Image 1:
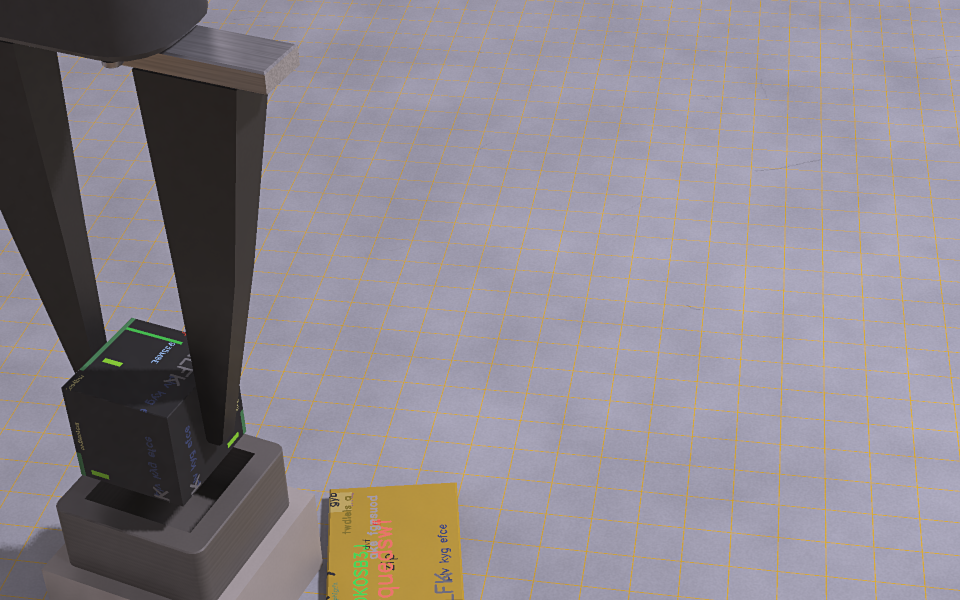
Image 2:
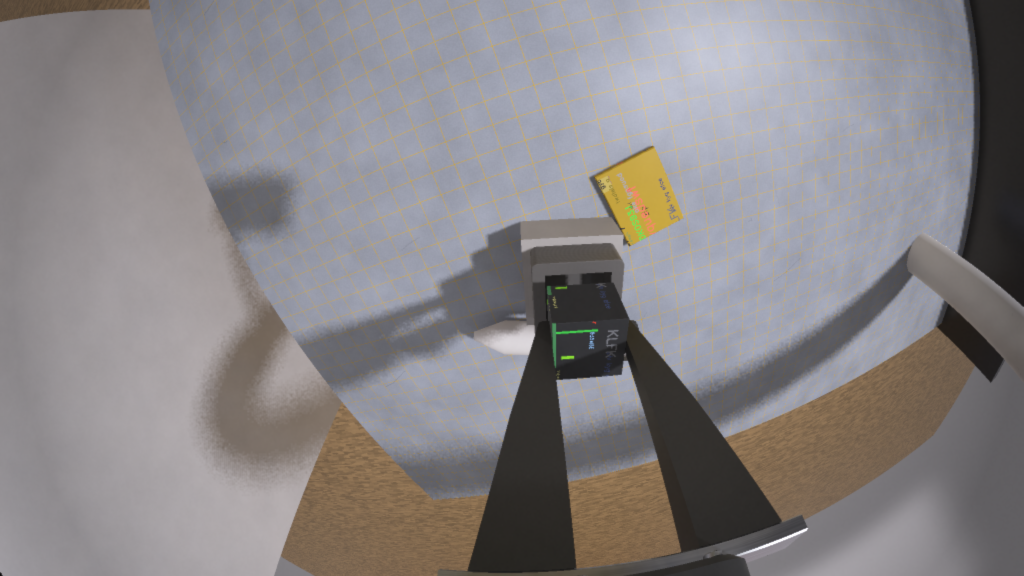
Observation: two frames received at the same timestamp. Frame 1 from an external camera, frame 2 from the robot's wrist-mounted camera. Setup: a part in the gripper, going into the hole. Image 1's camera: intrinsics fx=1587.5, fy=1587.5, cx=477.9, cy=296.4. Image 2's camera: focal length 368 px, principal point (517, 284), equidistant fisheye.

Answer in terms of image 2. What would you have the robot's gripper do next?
It's lined up and straight, so guide it straight in.
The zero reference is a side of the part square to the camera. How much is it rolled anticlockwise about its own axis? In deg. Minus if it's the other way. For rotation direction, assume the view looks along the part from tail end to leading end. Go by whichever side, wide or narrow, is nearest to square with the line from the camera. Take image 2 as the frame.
-13
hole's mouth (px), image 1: (171, 475)
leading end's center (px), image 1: (165, 453)
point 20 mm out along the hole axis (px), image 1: (161, 423)
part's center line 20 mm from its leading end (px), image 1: (155, 399)
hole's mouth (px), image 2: (578, 302)
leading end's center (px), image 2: (579, 312)
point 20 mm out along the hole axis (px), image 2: (583, 323)
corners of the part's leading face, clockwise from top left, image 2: (546, 286), (613, 282), (609, 335), (548, 339)
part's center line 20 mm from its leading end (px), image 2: (585, 335)
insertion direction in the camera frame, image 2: [0.00, -0.49, 0.87]
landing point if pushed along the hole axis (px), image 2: (577, 303)
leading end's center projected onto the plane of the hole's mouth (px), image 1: (169, 476)
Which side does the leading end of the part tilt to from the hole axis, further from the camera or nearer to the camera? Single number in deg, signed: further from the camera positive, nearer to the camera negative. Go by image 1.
0
